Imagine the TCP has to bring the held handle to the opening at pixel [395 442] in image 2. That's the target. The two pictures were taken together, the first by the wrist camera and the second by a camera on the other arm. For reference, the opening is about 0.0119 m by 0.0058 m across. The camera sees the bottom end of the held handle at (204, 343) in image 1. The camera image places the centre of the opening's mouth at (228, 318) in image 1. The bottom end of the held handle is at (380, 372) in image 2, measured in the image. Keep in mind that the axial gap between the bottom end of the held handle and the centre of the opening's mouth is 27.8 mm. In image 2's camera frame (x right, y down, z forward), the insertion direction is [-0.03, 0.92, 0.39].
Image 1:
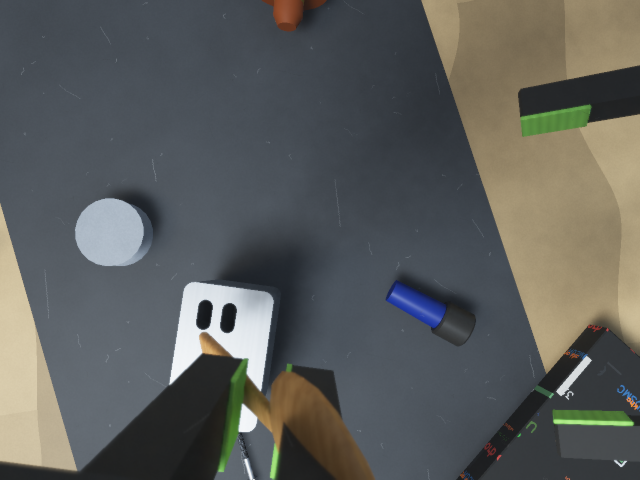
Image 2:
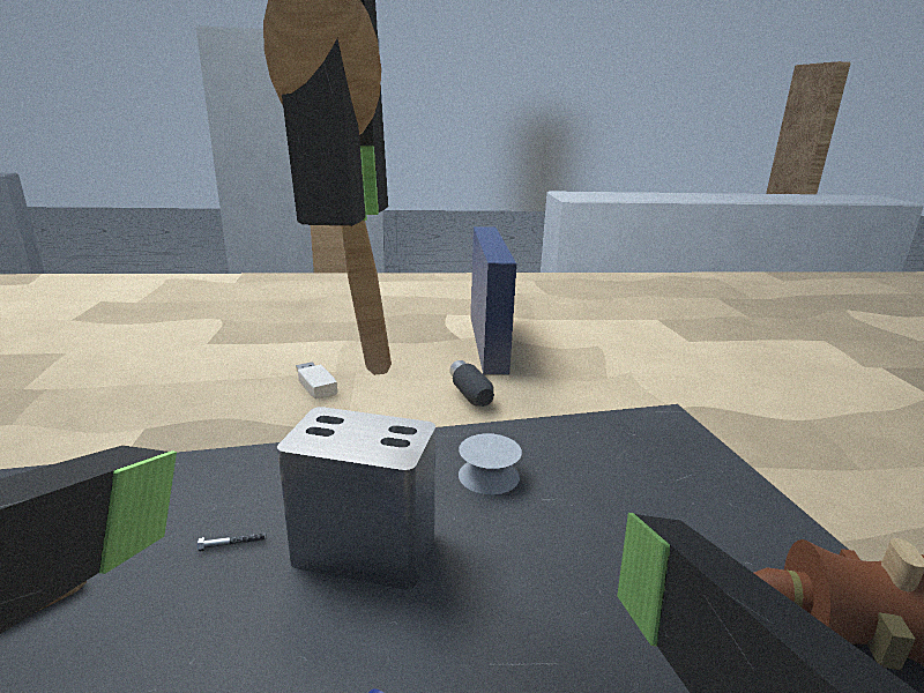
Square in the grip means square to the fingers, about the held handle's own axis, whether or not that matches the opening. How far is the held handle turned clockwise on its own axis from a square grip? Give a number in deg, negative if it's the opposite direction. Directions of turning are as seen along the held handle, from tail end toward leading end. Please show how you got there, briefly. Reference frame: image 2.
Across its leading end, its midline runs from (372, 373) to (387, 371)
Square in the fingers, that would run from (372, 371) to (387, 373)
So it's rolled about 21° counterclockwise
Answer: -21
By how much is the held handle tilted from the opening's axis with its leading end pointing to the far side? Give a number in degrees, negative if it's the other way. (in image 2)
19
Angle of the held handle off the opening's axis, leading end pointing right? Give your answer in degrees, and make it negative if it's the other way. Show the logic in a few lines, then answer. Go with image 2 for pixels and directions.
Leading end at (380, 372)
50 mm back along its center line: (359, 260)
If it were straight, that would be at (375, 239)
The difference has a component of 15.3 px left
At about 3.08 px/mm, that's 15.3 / 3.08 = 5.0 mm
Its tail end leans asin(5.0 / 50) = 6° that way, so its leading end points right
Answer: 6
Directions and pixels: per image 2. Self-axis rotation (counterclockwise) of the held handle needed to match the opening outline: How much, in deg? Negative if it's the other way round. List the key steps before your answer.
Across its leading end, its midline runs from (372, 373) to (387, 371)
Matched to the opening, that would run from (372, 371) to (387, 373)
So it's rolled about 21° counterclockwise
Answer: -21
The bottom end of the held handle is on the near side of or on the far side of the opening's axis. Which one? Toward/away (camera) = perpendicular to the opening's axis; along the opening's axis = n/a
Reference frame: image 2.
Far side
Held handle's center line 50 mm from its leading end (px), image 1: (234, 377)
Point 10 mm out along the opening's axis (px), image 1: (224, 320)
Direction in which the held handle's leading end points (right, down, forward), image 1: [-0.36, 0.02, 0.93]
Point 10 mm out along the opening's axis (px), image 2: (394, 419)
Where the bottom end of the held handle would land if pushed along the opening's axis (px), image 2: (382, 436)
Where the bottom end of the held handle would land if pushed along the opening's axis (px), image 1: (218, 333)
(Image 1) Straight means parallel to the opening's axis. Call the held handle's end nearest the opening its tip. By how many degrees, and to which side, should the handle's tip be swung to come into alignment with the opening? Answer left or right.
20 degrees, right
